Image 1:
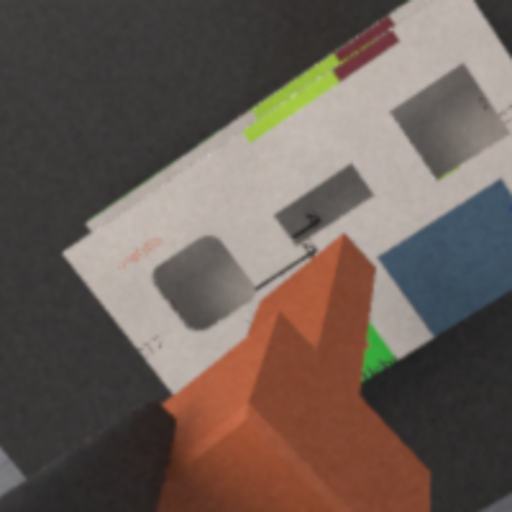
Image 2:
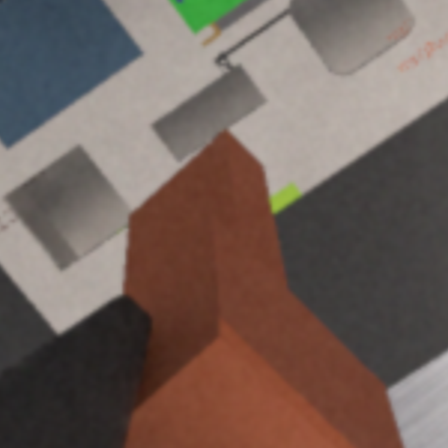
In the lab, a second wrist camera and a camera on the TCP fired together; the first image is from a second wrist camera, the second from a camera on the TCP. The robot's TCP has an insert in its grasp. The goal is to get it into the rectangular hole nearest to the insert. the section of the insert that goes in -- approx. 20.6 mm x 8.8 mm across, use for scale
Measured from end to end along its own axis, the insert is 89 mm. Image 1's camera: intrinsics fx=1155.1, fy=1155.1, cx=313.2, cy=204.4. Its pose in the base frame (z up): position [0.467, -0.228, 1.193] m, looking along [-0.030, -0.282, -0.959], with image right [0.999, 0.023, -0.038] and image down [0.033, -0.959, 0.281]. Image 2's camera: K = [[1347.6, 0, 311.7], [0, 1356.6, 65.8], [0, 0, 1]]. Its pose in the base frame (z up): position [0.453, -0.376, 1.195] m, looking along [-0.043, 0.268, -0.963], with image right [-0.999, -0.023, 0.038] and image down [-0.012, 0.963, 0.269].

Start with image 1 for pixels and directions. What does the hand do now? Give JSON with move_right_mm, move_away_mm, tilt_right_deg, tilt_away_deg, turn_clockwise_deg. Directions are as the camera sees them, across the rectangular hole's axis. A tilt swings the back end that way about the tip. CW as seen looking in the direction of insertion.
{"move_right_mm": -0.4, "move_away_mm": -1.6, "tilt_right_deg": 3, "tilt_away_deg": -1, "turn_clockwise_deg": 7}
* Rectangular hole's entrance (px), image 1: (323, 205)
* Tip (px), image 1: (317, 284)
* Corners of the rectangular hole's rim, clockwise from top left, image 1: (272, 215), (351, 162), (375, 196), (296, 248)
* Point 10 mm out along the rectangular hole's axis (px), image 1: (322, 219)
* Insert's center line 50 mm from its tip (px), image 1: (283, 410)
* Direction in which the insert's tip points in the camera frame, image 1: [0.10, -0.29, 0.95]
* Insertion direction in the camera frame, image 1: [0.04, -0.28, 0.96]
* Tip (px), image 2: (196, 190)
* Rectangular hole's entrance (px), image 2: (208, 113)
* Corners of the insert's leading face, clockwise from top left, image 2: (129, 214), (226, 127), (264, 166), (167, 252)
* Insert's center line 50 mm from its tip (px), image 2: (203, 334)
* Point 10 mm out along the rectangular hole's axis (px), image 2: (206, 130)
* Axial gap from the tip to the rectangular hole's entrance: 44.9 mm
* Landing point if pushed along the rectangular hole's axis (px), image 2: (207, 105)
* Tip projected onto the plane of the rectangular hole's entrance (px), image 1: (324, 213)
